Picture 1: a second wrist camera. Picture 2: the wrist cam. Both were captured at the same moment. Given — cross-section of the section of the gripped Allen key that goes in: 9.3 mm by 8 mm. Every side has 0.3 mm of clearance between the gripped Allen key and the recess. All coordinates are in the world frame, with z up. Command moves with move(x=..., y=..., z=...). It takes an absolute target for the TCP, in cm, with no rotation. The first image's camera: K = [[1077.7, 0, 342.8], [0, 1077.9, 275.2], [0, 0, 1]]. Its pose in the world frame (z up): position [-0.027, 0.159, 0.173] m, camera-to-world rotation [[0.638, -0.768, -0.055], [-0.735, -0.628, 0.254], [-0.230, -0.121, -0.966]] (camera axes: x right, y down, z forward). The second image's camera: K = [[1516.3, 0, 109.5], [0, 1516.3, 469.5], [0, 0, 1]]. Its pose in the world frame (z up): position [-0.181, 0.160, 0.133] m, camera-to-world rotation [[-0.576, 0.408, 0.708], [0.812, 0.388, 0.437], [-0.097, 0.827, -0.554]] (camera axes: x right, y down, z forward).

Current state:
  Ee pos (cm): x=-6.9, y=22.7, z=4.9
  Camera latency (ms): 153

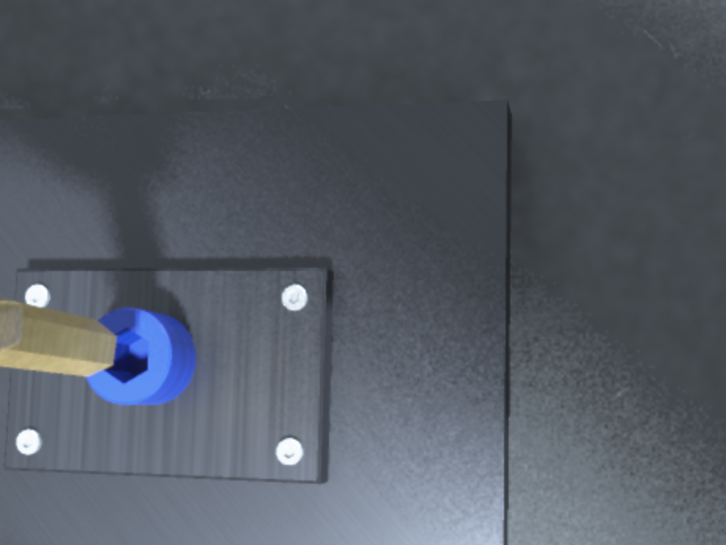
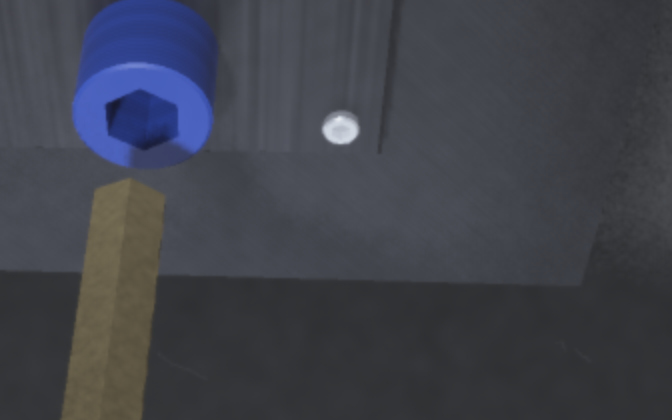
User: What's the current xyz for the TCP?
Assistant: x=-6.9, y=22.7, z=4.9
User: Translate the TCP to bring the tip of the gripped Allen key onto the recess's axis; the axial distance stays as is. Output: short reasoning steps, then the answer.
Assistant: Now at x=-6.9, y=22.7, z=4.9
Move by x=-0.1, y=0.0, z=0.0
x: -6.9 - 0.1 = -7.0
y: 22.7 + 0.0 = 22.7
z: 4.9 + 0.0 = 4.9
Final answer: move(x=-7.0, y=22.7, z=4.9)
